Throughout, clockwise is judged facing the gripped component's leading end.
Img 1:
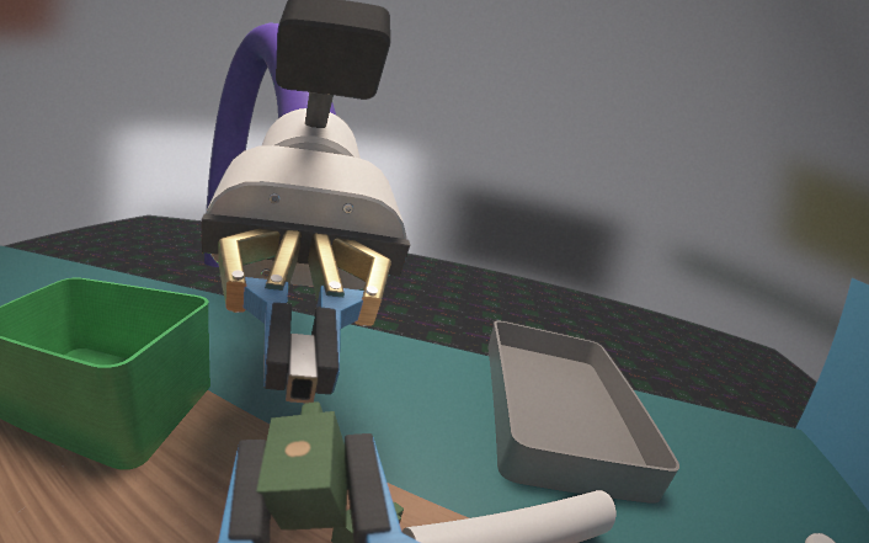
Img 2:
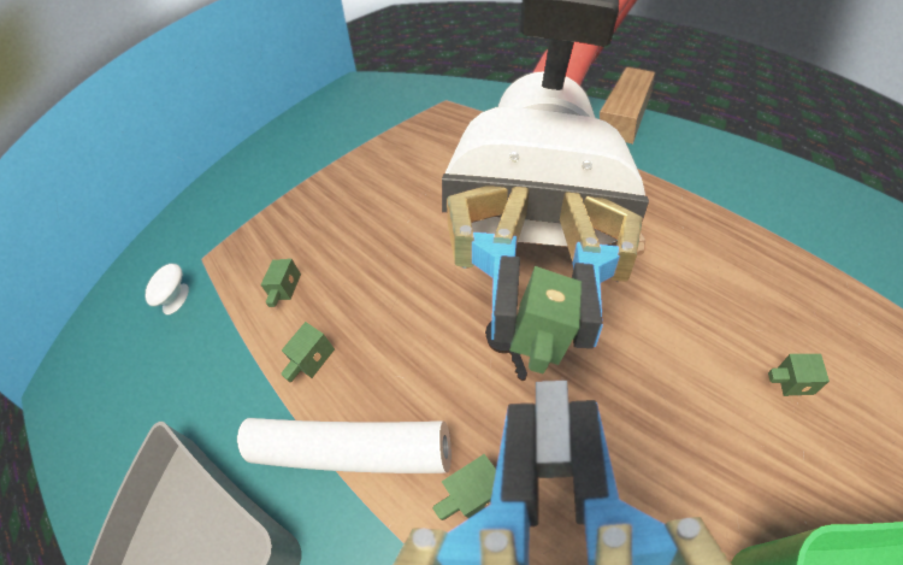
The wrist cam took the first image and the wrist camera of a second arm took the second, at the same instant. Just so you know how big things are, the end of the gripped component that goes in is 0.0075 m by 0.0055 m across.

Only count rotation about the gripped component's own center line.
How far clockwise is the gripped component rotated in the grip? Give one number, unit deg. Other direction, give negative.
11.4
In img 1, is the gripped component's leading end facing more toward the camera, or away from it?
Away
